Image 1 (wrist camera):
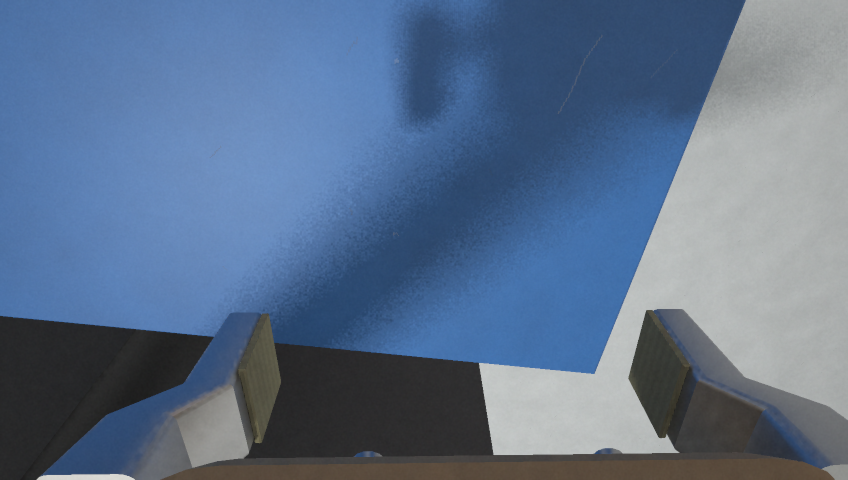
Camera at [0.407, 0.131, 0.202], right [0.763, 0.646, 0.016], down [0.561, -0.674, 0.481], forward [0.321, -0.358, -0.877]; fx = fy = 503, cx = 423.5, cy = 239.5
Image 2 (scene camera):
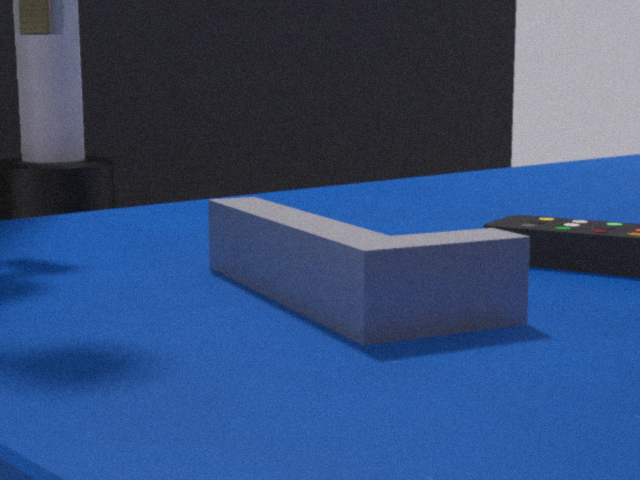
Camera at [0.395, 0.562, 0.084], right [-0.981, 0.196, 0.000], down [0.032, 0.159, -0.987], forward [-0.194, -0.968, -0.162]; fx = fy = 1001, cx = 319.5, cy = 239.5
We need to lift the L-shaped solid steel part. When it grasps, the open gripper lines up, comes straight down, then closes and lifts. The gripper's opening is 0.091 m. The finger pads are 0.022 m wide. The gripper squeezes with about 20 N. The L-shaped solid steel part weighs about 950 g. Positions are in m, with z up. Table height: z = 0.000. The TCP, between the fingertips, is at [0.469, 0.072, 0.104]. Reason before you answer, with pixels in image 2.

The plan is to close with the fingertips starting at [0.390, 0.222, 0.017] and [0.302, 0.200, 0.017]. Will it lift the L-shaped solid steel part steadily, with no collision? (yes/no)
Open fingertips: [136, 276] and [371, 255]
Their height above the table: 0.017 m
Way in: clear.
The fingers overlap it by 0.014 m from their tips.
Width at the pads: 0.021 m
Once gripped, the pads press on it head-on.
Weight: about 950 g
Center of mass: [332, 262], 0.007 m horizontally from the middle of where it's gripped
The pads can hold that.
Answer: yes
